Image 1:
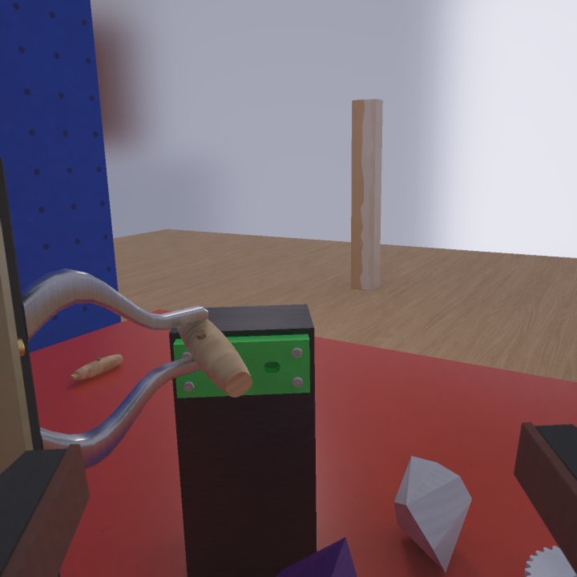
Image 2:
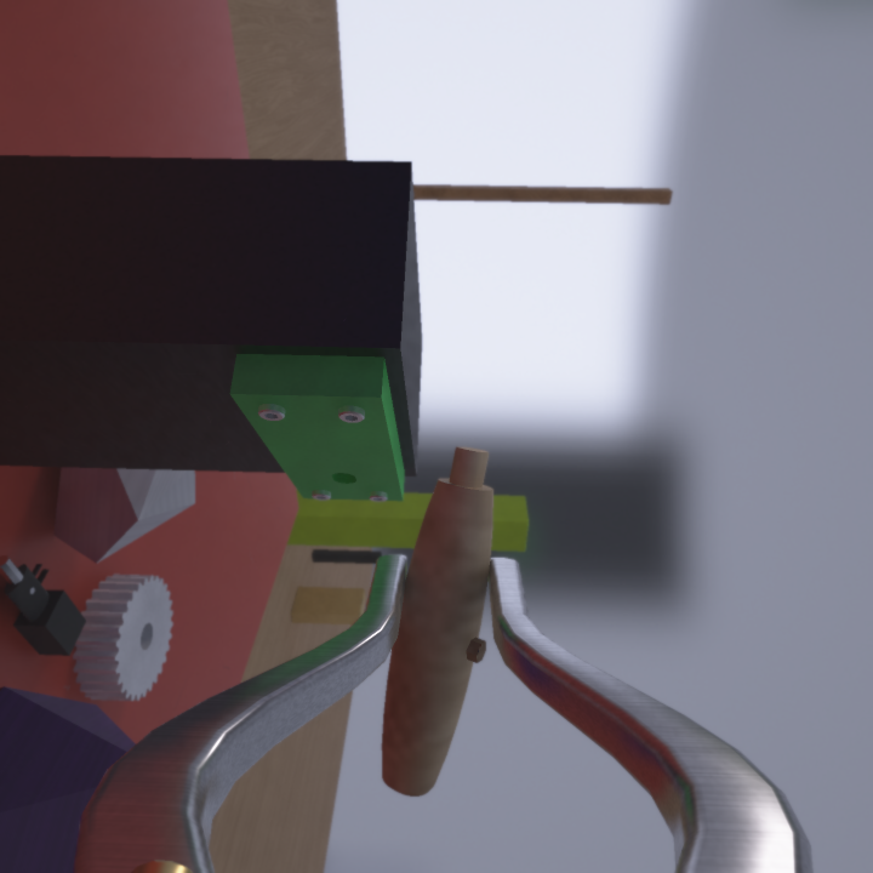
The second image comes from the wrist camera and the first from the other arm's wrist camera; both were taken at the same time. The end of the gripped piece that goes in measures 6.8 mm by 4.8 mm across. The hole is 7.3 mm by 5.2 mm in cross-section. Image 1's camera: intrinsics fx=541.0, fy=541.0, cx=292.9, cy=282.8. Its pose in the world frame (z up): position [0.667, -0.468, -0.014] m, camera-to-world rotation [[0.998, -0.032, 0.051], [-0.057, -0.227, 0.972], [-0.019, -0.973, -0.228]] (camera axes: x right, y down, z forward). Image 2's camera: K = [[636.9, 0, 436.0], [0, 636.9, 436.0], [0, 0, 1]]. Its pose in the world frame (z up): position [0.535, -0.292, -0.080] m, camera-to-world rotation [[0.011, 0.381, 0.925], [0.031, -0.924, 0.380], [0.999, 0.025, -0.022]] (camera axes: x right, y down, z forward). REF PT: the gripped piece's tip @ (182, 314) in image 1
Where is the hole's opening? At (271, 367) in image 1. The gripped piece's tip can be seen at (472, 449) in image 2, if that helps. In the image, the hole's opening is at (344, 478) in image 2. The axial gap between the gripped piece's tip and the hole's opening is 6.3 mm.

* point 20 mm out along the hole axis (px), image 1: (272, 386)
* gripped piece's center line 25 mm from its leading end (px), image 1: (204, 341)
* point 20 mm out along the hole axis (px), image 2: (336, 569)
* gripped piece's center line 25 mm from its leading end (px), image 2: (444, 595)
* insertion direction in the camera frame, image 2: [0.03, -0.92, 0.38]
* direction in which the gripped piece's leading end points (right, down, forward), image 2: [0.19, -0.98, -0.06]
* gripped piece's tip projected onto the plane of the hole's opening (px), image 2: (472, 414)
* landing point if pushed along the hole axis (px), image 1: (184, 310)

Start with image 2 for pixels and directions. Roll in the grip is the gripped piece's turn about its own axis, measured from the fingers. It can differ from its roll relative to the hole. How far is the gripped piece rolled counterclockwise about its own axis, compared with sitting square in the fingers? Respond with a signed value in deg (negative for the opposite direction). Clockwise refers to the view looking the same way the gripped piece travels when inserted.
27

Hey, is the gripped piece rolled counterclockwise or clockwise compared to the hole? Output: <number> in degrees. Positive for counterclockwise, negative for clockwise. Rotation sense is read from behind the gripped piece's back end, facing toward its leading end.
25

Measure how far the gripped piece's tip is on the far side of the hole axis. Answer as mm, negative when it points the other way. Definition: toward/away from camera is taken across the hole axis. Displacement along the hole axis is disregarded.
-38

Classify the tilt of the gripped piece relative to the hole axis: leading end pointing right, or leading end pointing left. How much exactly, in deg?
7° right

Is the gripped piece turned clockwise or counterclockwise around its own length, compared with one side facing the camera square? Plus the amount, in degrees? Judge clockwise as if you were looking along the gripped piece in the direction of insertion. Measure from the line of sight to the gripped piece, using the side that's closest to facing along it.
25° counterclockwise

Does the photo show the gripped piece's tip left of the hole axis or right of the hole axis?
right

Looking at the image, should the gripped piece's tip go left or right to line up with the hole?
left

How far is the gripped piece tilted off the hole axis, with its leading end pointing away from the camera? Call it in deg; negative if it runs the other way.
-26

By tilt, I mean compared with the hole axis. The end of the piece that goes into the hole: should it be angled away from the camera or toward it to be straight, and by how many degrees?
Away from the camera, 26°

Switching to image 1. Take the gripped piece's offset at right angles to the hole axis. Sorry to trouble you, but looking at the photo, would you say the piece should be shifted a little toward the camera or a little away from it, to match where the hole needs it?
away

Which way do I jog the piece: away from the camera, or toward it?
away
